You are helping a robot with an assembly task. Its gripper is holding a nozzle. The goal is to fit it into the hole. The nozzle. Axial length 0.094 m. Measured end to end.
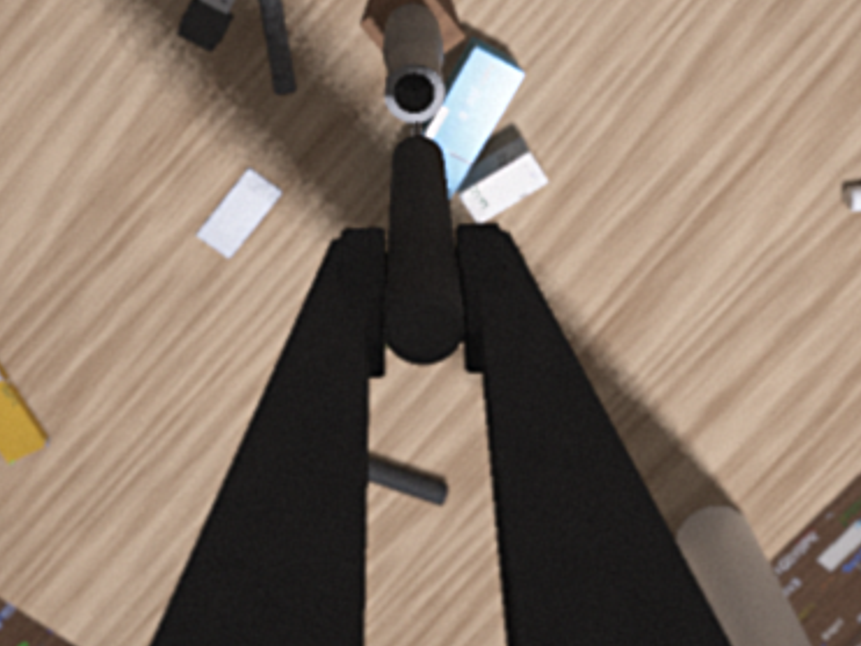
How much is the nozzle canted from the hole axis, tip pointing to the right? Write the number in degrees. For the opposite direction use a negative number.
0

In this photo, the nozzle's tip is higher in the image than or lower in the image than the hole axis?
Lower

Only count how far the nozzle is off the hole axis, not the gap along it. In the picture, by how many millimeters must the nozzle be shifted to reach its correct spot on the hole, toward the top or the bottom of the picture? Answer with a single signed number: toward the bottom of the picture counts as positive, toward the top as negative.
-5.8 mm

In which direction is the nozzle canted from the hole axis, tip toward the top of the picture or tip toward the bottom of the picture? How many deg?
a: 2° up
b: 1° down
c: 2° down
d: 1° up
a

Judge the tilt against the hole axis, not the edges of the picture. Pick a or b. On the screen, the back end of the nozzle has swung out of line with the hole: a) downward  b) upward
a
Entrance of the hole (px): (414, 93)
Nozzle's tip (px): (417, 123)
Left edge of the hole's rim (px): (392, 93)
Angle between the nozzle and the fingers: 19°
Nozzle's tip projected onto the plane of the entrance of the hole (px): (416, 116)
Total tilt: 2°
